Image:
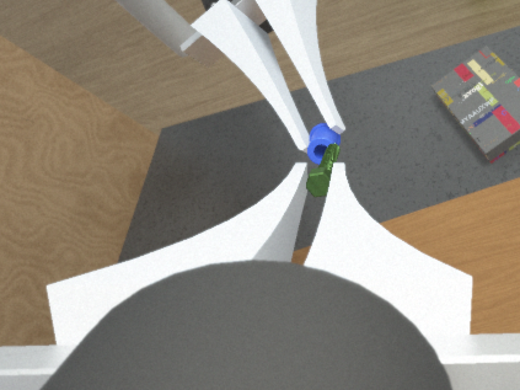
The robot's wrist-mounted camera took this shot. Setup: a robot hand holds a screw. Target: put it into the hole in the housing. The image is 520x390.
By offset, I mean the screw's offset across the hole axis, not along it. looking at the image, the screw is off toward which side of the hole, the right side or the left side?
the right side
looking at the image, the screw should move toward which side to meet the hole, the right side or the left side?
the left side
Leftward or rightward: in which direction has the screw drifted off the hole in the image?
Rightward
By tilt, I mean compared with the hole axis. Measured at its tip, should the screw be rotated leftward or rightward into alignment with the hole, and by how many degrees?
Leftward, 5°
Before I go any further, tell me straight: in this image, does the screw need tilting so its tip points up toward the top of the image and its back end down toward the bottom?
No
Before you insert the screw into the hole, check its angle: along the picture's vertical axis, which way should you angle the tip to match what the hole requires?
Down
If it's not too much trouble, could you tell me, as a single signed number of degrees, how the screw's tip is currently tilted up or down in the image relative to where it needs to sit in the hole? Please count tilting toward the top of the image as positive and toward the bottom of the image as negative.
+5°
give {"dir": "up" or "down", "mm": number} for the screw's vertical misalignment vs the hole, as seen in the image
{"dir": "up", "mm": 3.3}
